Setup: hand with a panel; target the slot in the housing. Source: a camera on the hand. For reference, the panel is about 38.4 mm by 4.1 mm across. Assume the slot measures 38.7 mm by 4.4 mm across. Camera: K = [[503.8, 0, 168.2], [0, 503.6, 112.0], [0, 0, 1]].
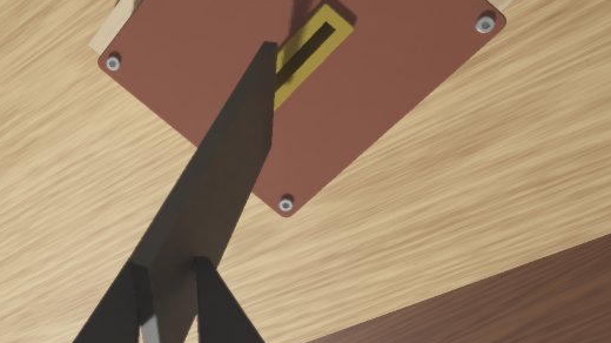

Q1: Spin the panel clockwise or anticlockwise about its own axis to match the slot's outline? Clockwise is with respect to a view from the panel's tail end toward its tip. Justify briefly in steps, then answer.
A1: Across its tip, its midline runs from [261, 95] to [274, 97]
Matched to the slot, that would run from [263, 92] to [273, 101]
So it's rolled about 37° anticlockwise
Final answer: Clockwise

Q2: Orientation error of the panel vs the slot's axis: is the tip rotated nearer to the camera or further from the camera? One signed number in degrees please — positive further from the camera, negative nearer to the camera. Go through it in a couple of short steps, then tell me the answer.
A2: Tip at [268, 96]
50 mm back along its center line: [211, 206]
If it were straight, that would be at [267, 167]
The difference has a component of 45.3 px further from the camera
At about 3.91 px/mm, that's 45.3 / 3.91 = 11.6 mm
Its tail end leans asin(11.6 / 50) = 13° that way, so its tip points nearer to the camera
Final answer: -13

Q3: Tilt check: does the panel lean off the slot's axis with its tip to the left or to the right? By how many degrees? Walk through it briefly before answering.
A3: Tip at [268, 96]
50 mm back along its center line: [211, 206]
If it were straight, that would be at [267, 167]
The difference has a component of 61.3 px to the left
At about 4.38 px/mm, that's 61.3 / 4.38 = 14.0 mm
Its tail end leans asin(14.0 / 50) = 16° that way, so its tip points to the right
Final answer: Right, 16 degrees

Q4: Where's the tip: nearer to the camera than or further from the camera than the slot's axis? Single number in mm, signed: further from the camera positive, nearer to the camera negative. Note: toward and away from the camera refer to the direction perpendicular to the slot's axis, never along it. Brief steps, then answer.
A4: Tip at [268, 96], slot at [289, 69]
Gap along the axis ≈ 16.8 mm
Pushed straight in, it lands at [268, 81]
Its miss has a component of 10.7 px further from the camera
Scale that way ≈ 2.84 px/mm
Offset = 10.7 / 2.84 = 3.8 mm
Final answer: 3.8
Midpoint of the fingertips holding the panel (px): [168, 262]
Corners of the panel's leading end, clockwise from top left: [264, 40], [278, 42], [271, 146], [259, 143]
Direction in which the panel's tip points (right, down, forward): [0.42, -0.55, 0.73]
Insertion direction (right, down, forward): [0.19, -0.34, 0.92]
